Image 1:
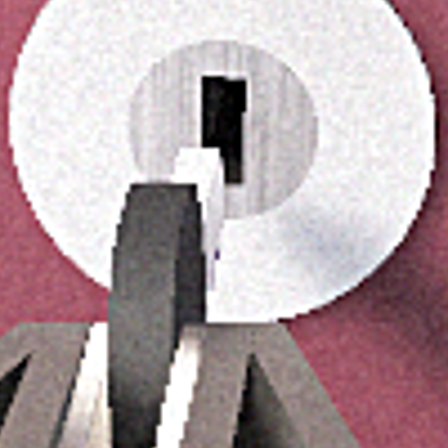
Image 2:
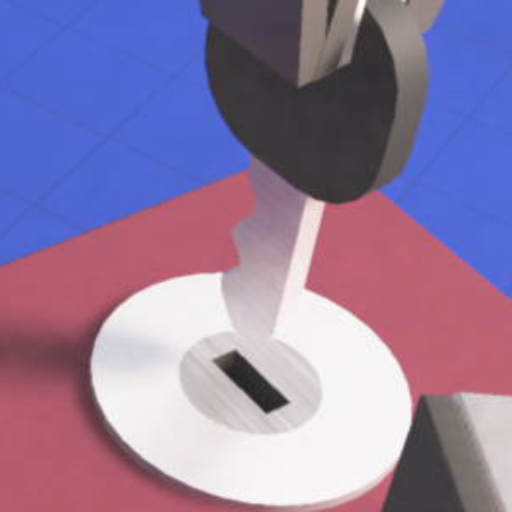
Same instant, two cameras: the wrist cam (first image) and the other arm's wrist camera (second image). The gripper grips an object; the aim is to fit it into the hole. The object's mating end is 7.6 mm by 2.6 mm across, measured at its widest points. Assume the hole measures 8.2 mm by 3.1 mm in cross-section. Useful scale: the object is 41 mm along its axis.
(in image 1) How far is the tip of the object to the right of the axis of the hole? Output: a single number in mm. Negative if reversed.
-0.4
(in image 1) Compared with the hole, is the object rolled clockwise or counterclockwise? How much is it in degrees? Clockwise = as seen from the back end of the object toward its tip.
3 degrees counterclockwise
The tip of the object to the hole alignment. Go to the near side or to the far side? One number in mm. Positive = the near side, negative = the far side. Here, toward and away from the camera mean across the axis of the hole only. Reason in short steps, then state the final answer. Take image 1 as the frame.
Image 1: tip at x=205, y=184, hole at x=223, y=131
Image 2: tip at x=249, y=328, hole at x=250, y=381
Let g be the gap along the axis, d the offset away from image 1's camera, and s the offset to the right in image 1
s ≈ -0.4 mm
In image 1 it looks 3.9 mm out along the axis: 0.35 g + 0.93 d = 3.9
In image 2 it looks 4.8 mm out along the axis: 0.72 g + 0.54 d - 0.43 s = 4.8
Solving: g = 4.6 mm, d = 2.5 mm
=> 2.5
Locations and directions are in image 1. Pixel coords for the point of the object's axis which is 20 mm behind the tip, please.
x=178, y=300
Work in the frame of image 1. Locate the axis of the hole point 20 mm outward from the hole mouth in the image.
x=199, y=239
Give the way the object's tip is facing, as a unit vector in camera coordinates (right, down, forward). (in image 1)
[0.00, -0.42, 0.91]
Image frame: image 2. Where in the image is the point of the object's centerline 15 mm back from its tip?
x=277, y=208
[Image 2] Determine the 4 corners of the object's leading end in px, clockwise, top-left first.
x=231, y=326, x=251, y=316, x=268, y=331, x=248, y=341
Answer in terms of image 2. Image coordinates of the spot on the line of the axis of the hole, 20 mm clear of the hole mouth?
x=288, y=222
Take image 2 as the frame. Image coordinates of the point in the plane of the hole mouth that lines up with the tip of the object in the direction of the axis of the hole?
x=241, y=363
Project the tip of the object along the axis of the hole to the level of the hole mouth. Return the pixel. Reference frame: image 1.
x=210, y=160
